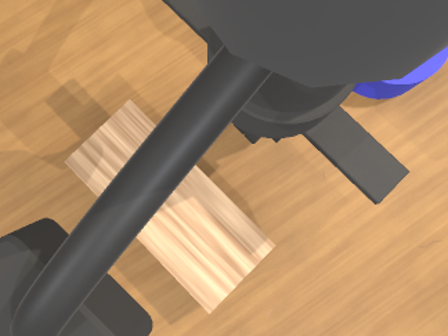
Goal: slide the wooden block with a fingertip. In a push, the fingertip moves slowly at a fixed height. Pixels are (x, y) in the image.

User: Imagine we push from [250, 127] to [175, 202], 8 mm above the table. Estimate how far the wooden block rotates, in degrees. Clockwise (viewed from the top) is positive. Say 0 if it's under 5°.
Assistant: 0
